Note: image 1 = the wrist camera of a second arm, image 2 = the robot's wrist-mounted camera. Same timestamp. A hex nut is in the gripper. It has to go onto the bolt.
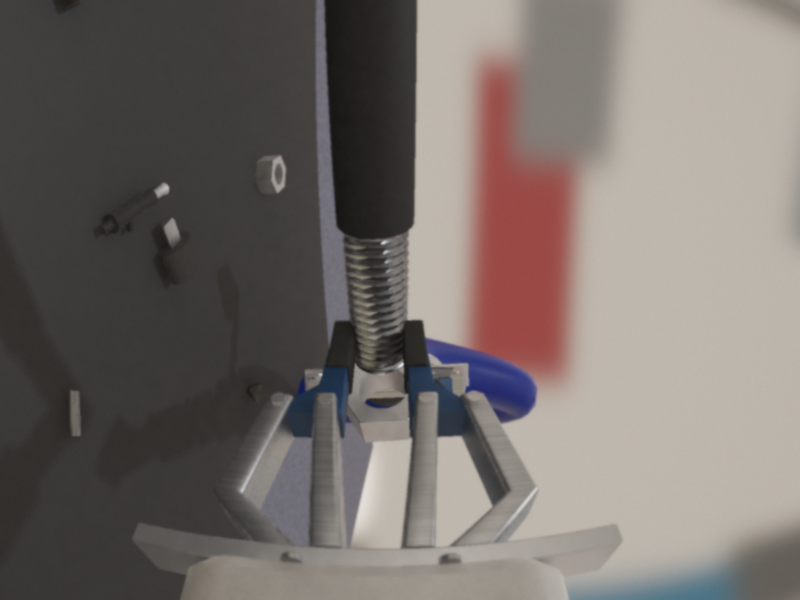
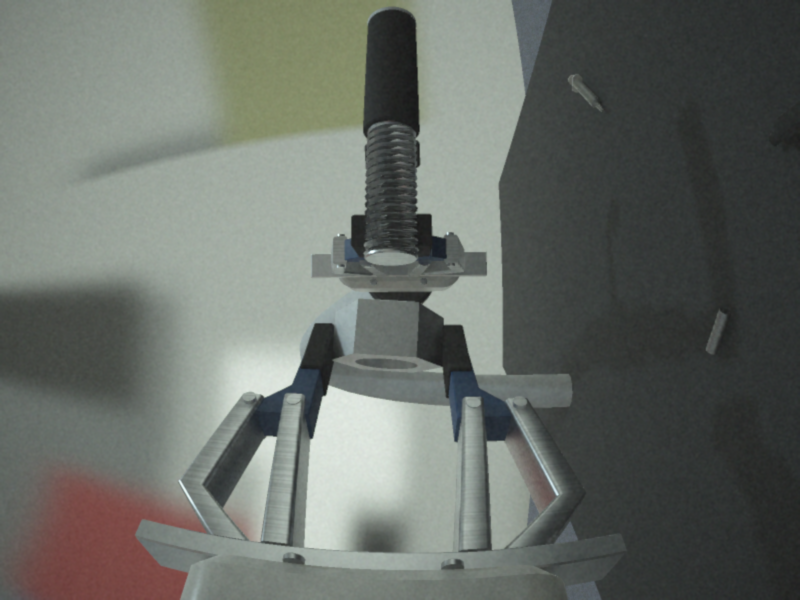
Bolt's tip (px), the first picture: [380, 357]
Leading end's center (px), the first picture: [382, 386]
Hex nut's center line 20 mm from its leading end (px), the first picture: [386, 408]
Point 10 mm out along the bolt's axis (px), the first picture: [380, 373]
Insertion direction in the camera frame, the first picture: [0.00, -0.82, -0.58]
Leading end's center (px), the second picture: [389, 314]
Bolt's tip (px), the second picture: [391, 259]
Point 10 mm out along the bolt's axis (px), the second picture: [391, 282]
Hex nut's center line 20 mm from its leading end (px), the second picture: [386, 363]
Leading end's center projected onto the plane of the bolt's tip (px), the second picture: [389, 256]
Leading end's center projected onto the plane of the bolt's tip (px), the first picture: [381, 349]
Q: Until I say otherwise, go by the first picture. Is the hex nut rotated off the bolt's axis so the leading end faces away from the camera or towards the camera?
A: Towards
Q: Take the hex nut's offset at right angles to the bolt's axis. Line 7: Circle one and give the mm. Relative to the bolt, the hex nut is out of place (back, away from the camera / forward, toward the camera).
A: Back, away from the camera, 5.1 mm
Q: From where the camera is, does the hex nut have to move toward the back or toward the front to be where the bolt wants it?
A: front
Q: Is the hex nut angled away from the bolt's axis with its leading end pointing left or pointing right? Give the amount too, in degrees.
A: Left, 4°
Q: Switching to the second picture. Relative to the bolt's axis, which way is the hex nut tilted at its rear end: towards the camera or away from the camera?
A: Towards
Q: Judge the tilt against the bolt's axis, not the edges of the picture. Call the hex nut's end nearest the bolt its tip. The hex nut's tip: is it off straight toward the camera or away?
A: Away, by 8°.
